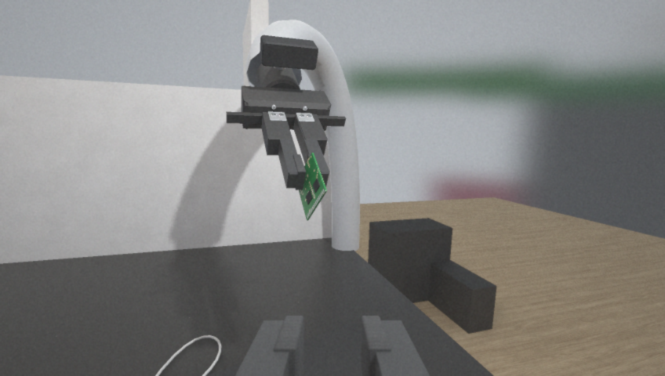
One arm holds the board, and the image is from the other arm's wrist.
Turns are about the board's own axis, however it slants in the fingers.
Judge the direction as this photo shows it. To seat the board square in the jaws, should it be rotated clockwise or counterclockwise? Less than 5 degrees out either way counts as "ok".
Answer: Counterclockwise
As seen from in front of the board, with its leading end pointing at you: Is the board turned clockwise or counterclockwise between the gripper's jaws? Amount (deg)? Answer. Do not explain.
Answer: Clockwise, 17 degrees
